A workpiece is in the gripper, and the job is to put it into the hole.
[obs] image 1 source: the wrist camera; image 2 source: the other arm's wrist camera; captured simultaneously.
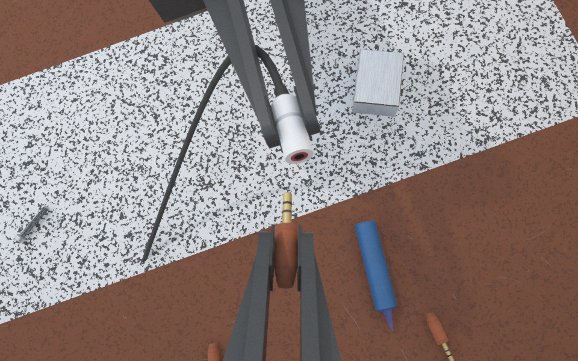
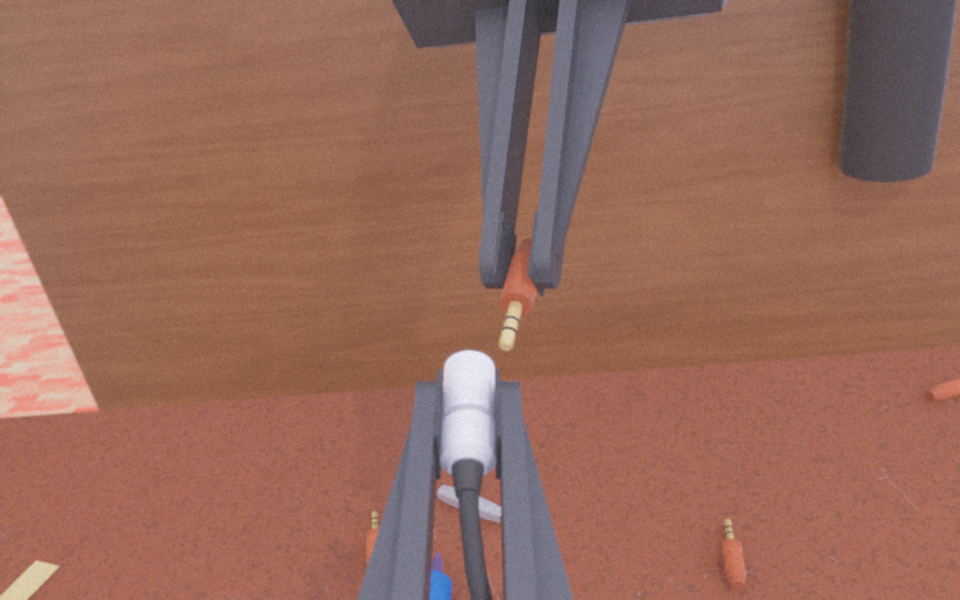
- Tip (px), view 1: [287, 193]
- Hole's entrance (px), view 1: [299, 156]
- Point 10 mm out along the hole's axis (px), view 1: [305, 179]
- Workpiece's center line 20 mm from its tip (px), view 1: [286, 242]
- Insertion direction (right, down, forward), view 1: [-0.23, -0.89, 0.41]
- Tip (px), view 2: [505, 347]
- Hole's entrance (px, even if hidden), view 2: [469, 368]
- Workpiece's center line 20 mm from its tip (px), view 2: [520, 287]
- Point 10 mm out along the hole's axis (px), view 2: [469, 338]
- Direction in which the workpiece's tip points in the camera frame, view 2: [-0.22, 0.73, -0.64]
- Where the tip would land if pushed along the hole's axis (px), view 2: [506, 381]
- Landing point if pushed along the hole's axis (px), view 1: [281, 167]
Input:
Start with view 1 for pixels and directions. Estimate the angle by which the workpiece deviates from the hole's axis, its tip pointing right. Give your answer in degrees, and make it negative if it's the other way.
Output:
14
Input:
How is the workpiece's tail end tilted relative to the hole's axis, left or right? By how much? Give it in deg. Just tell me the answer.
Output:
14° left
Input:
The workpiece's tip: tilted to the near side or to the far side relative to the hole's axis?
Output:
Far side
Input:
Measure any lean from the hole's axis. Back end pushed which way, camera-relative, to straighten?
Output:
Away from the camera.
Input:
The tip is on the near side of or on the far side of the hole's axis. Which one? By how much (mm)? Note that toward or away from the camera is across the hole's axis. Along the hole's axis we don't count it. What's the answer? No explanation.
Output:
5 mm to the far side
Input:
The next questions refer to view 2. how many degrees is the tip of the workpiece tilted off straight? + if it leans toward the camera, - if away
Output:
-8°
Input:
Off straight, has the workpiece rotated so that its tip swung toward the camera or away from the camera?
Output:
Away from the camera
